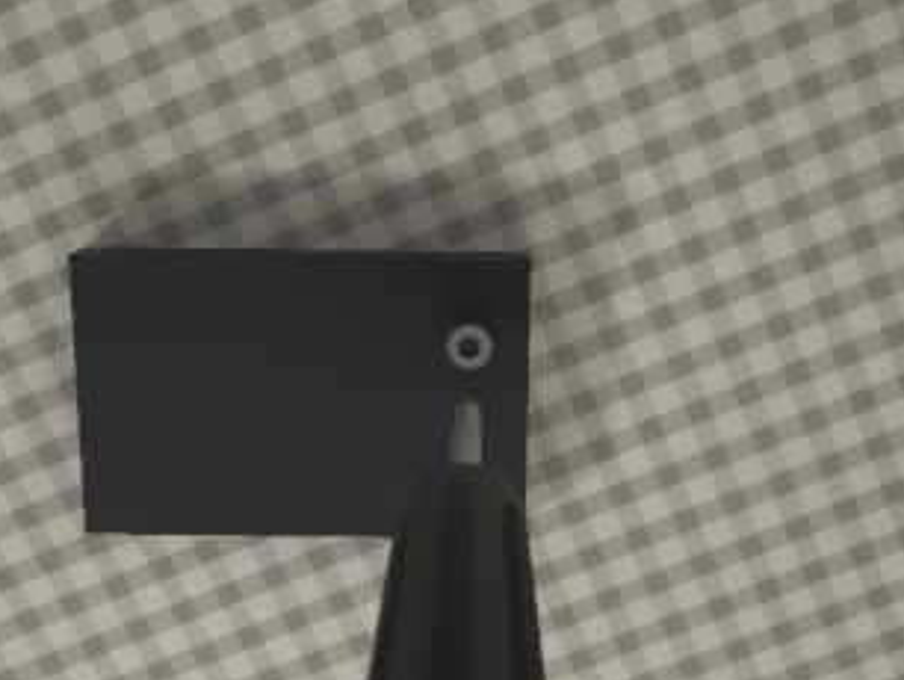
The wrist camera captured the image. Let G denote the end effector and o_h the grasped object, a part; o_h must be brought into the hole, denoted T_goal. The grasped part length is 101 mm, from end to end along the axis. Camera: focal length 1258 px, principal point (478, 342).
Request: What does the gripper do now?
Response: It's lined up and straight, so guide it straight in.
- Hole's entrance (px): (469, 347)
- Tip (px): (467, 413)
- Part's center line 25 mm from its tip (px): (465, 483)
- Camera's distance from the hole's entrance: 18.0 cm
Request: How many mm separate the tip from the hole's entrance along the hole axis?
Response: Can't tell exactly when looking along the axis: about 30 to 49 mm. A look from the side would help.
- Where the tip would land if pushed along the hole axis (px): (469, 350)
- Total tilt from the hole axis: 0.0°
